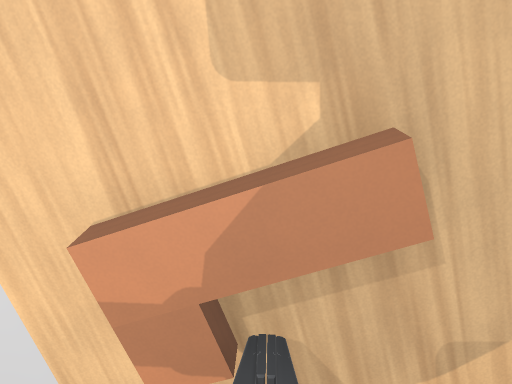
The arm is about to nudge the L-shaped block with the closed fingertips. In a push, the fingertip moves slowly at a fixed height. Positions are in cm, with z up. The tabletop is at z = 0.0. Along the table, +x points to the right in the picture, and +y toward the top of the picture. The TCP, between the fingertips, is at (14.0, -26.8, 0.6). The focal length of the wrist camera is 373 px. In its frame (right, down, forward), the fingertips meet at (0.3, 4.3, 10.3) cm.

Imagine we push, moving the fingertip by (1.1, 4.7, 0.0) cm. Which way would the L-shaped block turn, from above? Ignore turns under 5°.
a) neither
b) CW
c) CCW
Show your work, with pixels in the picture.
The push goes from (266, 346) to (314, 186).
In the picture, it goes mostly up.
The center of mass is at (229, 258).
The push's line passes right of the center of mass.
Pushing up, right of the center of mass, turns it counterclockwise.
Answer: c
